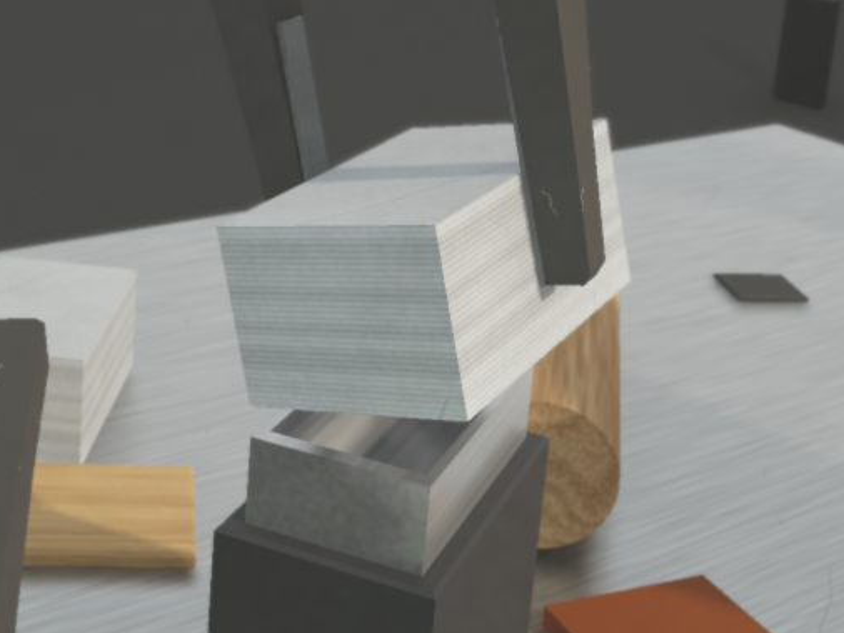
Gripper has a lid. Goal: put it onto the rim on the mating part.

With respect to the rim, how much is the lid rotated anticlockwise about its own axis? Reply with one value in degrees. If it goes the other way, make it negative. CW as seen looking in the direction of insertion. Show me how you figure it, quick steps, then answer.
Across its bottom, its midline runs from (352, 337) to (557, 345)
Matched to the rim, that would run from (345, 343) to (563, 339)
So it's rolled about 8° clockwise
Final answer: -8
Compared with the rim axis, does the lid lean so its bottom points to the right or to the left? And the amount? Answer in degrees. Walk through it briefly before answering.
Bottom at (451, 341)
20 mm back along its center line: (424, 183)
If it were straight, that would be at (466, 186)
The difference has a component of 41.6 px to the left
At about 8.39 px/mm, that's 41.6 / 8.39 = 5.0 mm
Its tail end leans asin(5.0 / 20) = 14° that way, so its bottom points to the right
Final answer: Right, 14°
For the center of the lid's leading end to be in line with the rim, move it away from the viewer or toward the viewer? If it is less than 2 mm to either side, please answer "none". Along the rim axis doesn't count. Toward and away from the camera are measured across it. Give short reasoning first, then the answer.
Bottom at (451, 341), rim at (401, 396)
Gap along the axis ≈ 9.7 mm
Pushed straight on, it lands at (444, 414)
Its miss has a component of 12.9 px toward the viewer
Scale that way ≈ 3.51 px/mm
Offset = 12.9 / 3.51 = 3.7 mm
Final answer: Away
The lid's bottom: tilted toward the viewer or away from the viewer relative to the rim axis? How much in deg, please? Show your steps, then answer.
If it were straight, the lid would be seen about 67° from end-on
It's seen about 71° from end-on
Its tail end leans 71 - 67 = 4° away from the viewer, so its bottom points toward the viewer
Final answer: Toward, 4°
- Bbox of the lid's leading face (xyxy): [250, 280, 630, 423]
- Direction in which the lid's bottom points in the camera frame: [0.17, 0.98, 0.14]
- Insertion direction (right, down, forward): [-0.07, 0.97, 0.24]
